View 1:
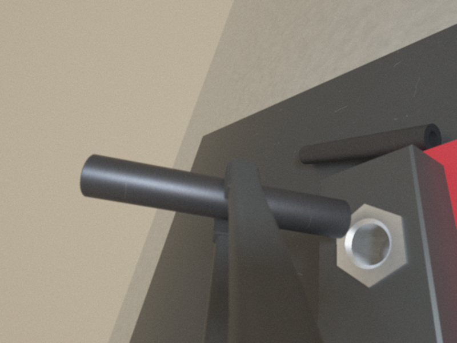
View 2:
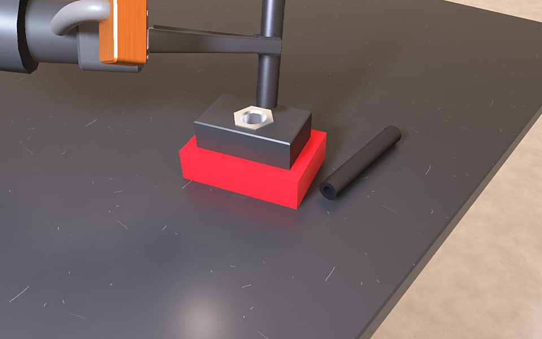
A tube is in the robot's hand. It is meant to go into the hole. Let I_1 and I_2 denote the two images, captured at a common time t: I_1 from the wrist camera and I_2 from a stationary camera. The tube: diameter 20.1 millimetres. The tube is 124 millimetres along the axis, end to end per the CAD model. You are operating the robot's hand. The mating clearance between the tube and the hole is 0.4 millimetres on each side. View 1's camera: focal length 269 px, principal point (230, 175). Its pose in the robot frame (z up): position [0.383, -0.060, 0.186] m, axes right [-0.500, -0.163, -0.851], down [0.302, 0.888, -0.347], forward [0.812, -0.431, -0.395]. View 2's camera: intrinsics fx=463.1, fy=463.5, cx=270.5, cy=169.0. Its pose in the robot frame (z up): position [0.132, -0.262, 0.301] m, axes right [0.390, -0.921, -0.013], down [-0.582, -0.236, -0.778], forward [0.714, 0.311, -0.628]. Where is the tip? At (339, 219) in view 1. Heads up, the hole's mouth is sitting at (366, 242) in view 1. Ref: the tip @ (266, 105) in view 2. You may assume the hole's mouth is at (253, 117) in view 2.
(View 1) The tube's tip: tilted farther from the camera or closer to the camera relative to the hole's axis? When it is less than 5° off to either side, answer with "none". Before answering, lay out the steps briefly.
If it were straight, the tube would be seen about 43° from end-on
It's seen about 60° from end-on
Its back end leans 60 - 43 = 17° farther from the camera, so its tip points closer to the camera
Answer: Closer

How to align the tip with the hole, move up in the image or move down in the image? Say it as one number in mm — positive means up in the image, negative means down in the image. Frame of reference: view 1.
-6.2

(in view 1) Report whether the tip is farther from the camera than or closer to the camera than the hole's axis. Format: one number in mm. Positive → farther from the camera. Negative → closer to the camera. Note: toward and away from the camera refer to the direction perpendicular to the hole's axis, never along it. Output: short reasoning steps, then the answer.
View 1: tip at (339, 219), hole at (366, 242)
View 2: tip at (266, 105), hole at (253, 117)
Let g be the gap along the axis, d the offset away from view 1's camera, and s the offset downward in view 1
s ≈ -6.2 mm
In view 1 it looks 14.9 mm out along the axis: 0.61 g + 0.79 d + 0.03 s = 14.9
In view 2 it looks 12.4 mm across the axis (right is positive): 0.79 d - 0.61 s = 12.4
Solving: g = 10.6 mm, d = 10.9 mm
Answer: +10.9

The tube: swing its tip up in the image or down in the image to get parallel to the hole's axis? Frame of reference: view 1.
Down
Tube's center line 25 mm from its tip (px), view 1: (294, 210)
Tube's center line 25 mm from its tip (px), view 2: (268, 79)
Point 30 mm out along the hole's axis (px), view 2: (252, 88)
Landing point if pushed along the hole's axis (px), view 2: (266, 115)
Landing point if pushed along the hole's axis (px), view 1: (353, 224)

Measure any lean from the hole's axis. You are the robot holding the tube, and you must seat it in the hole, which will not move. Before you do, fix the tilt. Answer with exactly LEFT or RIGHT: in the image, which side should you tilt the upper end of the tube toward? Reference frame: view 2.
LEFT

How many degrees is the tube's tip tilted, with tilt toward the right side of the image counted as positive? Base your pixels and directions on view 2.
-6°

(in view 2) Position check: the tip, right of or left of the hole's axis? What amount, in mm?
12.3 mm right
